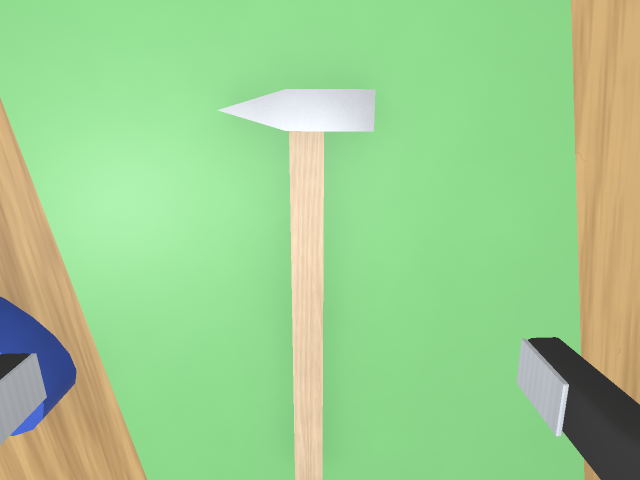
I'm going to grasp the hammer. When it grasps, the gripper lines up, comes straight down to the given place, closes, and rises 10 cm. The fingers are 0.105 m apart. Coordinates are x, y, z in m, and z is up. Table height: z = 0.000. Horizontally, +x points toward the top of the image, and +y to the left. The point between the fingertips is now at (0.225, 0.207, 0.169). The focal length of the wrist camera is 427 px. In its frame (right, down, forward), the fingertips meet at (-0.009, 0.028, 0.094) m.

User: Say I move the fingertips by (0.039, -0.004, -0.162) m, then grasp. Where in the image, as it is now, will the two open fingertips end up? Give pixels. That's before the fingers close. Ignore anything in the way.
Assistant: (215, 146) and (403, 140)

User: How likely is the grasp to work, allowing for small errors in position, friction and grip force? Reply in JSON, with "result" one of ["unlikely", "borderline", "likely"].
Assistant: {"result": "likely"}

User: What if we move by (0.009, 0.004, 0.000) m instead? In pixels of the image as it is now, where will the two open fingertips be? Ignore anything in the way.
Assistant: (16, 336) and (506, 321)

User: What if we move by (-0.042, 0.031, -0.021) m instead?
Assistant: (8, 458) and (363, 447)

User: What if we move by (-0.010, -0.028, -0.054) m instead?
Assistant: (224, 309) and (526, 300)

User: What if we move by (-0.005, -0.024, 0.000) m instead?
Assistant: (155, 393) and (624, 379)

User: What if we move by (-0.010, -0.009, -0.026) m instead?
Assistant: (135, 352) and (503, 341)

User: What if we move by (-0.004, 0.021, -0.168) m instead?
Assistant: (182, 218) and (357, 212)

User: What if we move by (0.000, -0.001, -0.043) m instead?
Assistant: (128, 296) and (459, 286)
